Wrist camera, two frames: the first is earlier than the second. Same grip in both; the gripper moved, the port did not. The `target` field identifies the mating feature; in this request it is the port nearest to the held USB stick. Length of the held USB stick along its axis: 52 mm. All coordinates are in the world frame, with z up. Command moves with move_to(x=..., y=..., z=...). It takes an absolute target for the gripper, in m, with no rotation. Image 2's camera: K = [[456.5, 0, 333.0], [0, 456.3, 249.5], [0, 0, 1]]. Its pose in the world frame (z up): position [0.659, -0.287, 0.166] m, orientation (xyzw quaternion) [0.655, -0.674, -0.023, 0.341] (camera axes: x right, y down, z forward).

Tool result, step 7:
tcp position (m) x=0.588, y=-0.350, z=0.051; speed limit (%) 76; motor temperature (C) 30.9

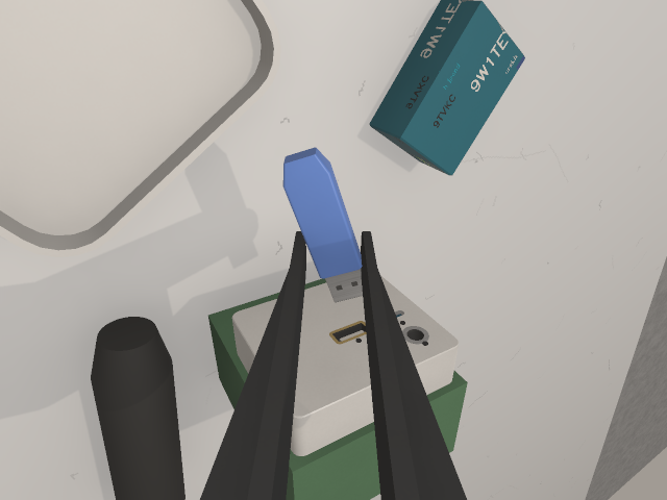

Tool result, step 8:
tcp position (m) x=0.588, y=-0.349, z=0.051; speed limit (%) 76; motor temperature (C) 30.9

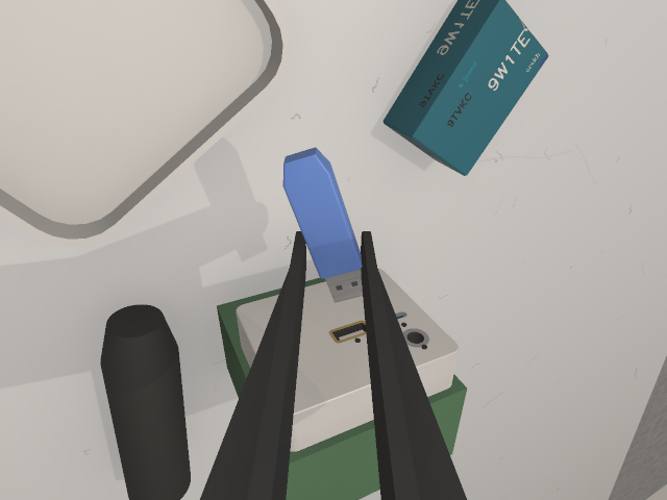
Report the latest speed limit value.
76%

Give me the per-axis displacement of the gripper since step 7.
x=0.000, y=0.001, z=0.000
